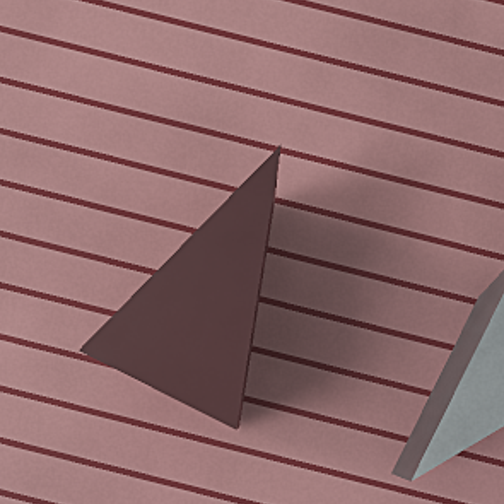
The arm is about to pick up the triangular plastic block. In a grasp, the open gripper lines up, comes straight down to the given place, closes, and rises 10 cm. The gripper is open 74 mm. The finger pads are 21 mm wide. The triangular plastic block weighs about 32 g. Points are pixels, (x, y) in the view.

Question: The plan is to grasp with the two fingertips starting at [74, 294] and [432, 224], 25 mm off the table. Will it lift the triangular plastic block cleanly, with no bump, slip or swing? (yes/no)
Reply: yes
